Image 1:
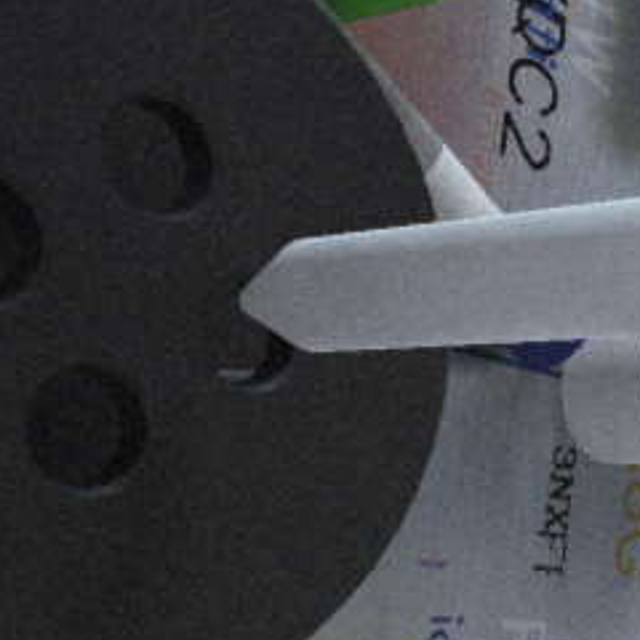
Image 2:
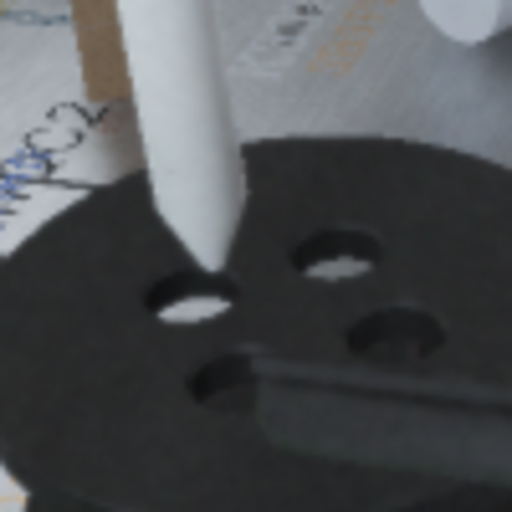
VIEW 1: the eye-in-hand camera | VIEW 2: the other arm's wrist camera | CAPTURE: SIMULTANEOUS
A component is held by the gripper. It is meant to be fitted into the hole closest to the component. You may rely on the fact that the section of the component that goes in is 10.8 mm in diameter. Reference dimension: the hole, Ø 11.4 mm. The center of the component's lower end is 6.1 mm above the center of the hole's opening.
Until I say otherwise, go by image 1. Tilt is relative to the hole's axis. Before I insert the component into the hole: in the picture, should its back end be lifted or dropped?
Dropped

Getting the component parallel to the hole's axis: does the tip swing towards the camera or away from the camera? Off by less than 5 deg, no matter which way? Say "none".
none

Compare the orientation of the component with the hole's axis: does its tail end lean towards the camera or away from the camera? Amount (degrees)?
away, 1 deg

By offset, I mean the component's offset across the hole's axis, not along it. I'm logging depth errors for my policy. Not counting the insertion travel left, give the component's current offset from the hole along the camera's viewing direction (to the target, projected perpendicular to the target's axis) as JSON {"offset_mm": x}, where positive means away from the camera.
{"offset_mm": -4.2}
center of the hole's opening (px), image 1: (253, 332)
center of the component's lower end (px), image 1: (251, 301)
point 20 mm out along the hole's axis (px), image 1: (380, 330)
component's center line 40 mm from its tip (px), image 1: (557, 274)
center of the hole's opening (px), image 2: (191, 289)
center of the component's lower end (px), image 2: (214, 263)
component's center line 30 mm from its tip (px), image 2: (175, 47)
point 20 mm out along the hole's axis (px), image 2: (169, 152)
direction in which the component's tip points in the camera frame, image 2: [0.07, 0.87, 0.49]
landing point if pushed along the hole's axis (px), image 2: (220, 304)
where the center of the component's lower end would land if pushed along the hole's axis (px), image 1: (214, 302)
